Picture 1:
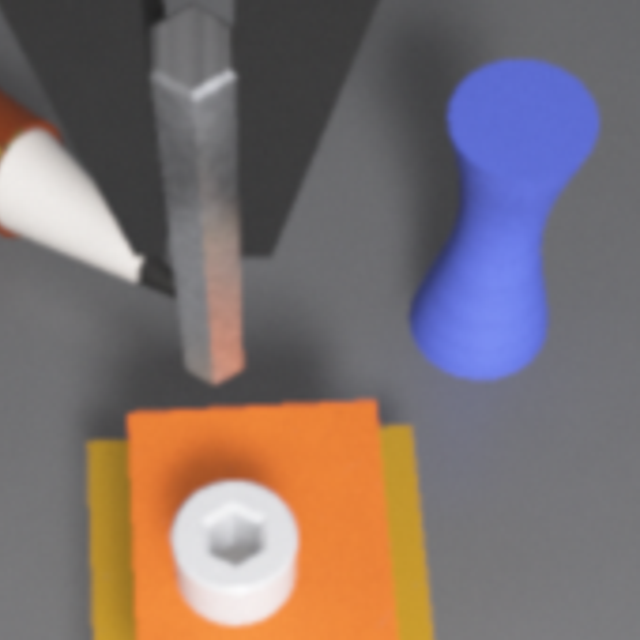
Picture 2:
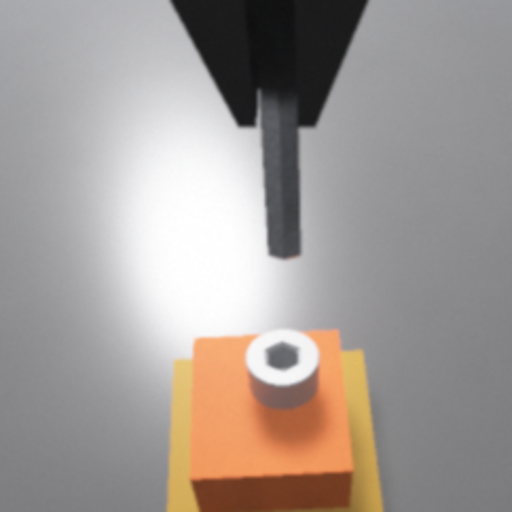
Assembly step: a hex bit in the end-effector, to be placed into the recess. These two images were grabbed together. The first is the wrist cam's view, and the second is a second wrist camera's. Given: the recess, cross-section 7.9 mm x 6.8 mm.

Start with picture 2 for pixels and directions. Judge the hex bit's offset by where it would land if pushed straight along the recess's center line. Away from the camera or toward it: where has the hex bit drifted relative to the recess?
Toward it
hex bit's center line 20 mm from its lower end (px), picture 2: (280, 132)
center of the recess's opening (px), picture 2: (282, 356)
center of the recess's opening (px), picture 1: (234, 534)
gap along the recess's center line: 3.0 cm
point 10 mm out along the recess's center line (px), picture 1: (232, 487)
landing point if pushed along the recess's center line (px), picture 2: (289, 364)
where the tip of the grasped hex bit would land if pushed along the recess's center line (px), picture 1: (222, 518)
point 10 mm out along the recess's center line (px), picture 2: (280, 323)
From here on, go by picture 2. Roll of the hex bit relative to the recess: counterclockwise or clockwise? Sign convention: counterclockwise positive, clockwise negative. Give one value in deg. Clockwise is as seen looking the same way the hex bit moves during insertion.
-3
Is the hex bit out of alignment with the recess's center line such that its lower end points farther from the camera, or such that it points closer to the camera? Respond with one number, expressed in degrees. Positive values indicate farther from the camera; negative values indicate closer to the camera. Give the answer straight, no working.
-15
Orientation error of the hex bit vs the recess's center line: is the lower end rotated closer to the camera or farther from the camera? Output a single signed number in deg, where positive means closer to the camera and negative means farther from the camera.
15
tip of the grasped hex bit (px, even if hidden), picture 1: (214, 354)
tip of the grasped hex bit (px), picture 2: (284, 253)
